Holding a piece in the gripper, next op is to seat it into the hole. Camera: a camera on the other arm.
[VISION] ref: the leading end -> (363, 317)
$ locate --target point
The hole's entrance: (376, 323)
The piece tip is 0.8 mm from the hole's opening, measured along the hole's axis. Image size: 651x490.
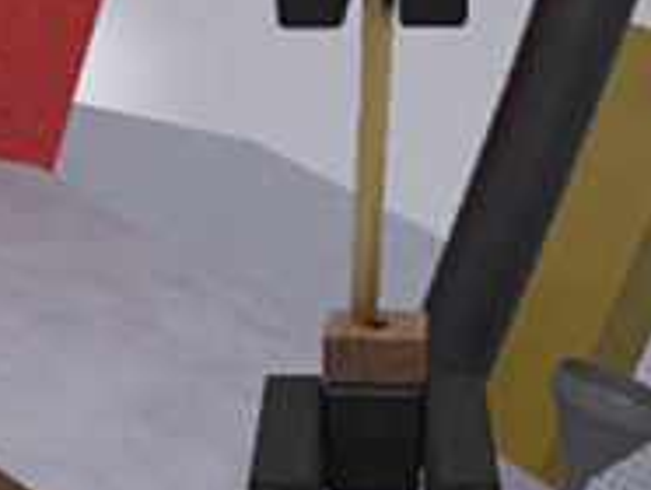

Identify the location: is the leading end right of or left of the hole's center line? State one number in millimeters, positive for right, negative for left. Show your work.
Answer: Leading end at (363, 317), hole at (376, 323)
Gap along the axis ≈ 0.8 mm
Pushed straight in, it lands at (363, 322)
Its miss has a component of 13.1 px left
Scale that way ≈ 7.19 px/mm
Offset = 13.1 / 7.19 = 1.8 mm
=> -1.8
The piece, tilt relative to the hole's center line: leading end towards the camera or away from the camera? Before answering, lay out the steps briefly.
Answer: If it were straight, the piece would be seen about 74° from end-on
It's seen about 66° from end-on
Its tail end leans 74 - 66 = 8° towards the camera, so its leading end points away from the camera
=> Away
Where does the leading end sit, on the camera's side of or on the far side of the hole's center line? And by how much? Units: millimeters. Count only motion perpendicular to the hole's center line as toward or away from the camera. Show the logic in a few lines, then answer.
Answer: Leading end at (363, 317), hole at (376, 323)
Gap along the axis ≈ 0.8 mm
Pushed straight in, it lands at (363, 322)
Its miss has a component of 0.8 px away from the camera
Scale that way ≈ 1.97 px/mm
Offset = 0.8 / 1.97 = 0.4 mm
=> Far side, 0.4 mm
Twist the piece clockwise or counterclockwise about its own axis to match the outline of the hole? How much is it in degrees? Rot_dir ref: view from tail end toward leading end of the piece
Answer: Hard to tell from this view: probably between 41 degrees clockwise and 12 degrees counterclockwise. I'd look again from closer, or from another side.
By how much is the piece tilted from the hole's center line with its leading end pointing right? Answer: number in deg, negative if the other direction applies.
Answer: -2
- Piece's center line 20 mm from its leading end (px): (370, 179)
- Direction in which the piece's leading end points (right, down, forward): [-0.05, 0.90, 0.44]
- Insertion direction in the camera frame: [-0.01, 0.95, 0.30]
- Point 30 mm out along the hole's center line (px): (379, 104)
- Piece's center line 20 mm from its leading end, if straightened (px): (364, 173)
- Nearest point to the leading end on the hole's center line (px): (376, 318)
